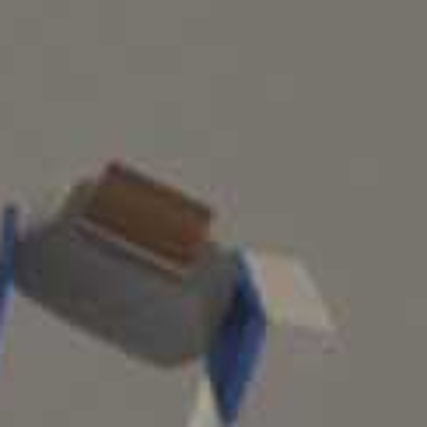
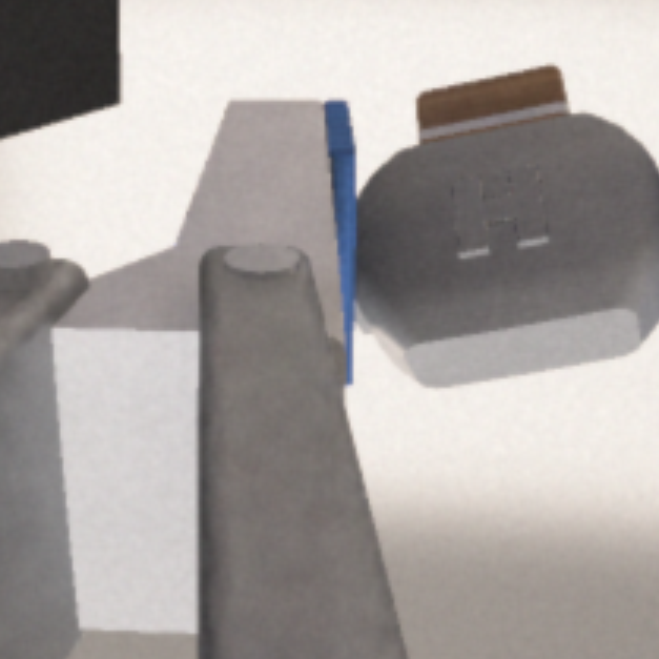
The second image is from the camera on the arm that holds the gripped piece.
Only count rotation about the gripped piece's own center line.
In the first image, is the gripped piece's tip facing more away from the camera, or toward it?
Toward
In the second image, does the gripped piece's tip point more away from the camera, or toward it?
Away
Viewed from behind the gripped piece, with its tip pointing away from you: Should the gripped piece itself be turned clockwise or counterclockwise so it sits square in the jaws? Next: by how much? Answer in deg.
Clockwise, 18°
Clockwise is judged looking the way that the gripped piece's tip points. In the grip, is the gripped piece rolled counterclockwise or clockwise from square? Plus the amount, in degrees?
Counterclockwise, 18°
